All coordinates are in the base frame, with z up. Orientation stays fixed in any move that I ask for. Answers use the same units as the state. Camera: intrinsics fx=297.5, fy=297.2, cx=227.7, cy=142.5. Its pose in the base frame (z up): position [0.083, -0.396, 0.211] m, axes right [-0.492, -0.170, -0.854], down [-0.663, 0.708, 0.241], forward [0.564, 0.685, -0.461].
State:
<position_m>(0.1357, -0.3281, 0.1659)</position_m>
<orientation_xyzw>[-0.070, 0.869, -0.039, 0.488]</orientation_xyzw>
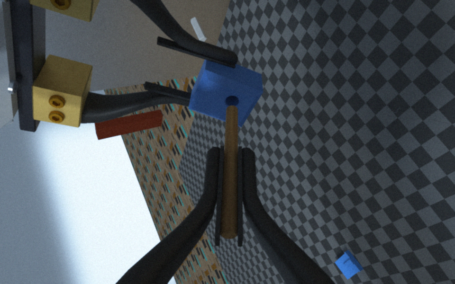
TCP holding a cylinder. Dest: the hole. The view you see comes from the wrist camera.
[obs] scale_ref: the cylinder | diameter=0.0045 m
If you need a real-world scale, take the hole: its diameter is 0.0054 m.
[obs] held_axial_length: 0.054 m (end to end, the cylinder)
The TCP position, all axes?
(0.1357, -0.3281, 0.1659)
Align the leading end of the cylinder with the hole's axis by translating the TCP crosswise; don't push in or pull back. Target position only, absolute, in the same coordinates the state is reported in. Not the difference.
(0.1357, -0.3281, 0.1659)
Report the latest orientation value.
[-0.070, 0.869, -0.039, 0.488]
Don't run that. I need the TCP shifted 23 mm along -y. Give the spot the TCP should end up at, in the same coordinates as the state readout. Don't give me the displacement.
(0.1357, -0.3511, 0.1659)
